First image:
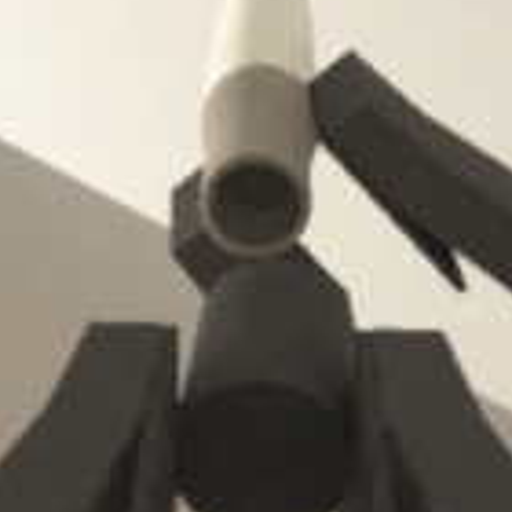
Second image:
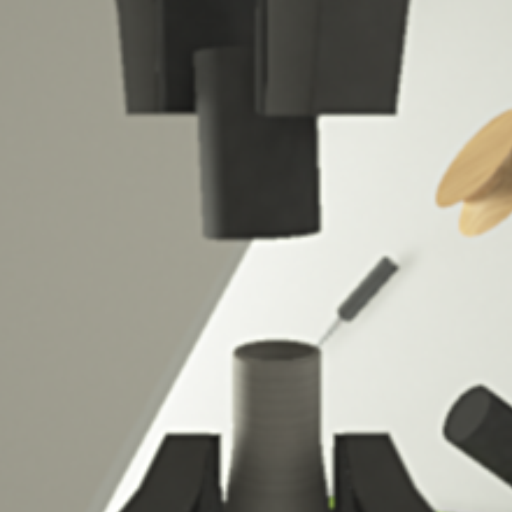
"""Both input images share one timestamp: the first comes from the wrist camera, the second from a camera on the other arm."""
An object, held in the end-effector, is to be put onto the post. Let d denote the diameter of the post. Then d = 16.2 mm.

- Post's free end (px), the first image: (256, 205)
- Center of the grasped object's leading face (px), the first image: (276, 327)
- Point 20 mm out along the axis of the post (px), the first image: (253, 268)
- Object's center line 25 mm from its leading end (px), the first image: (263, 438)
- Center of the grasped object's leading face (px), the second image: (262, 234)
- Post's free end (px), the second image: (277, 350)
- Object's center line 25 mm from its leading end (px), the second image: (256, 81)
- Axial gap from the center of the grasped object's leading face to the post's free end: 22.0 mm
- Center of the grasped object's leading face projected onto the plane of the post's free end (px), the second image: (263, 362)
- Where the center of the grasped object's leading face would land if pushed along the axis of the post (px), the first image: (276, 252)

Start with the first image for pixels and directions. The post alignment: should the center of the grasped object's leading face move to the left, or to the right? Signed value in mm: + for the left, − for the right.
+3.2

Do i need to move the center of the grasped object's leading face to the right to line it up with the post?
No

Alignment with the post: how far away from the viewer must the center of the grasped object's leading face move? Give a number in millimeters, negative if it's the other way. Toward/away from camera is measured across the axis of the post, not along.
-7.2

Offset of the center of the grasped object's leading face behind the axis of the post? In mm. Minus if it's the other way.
+7.2

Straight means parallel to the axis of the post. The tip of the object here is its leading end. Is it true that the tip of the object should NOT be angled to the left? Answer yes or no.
no
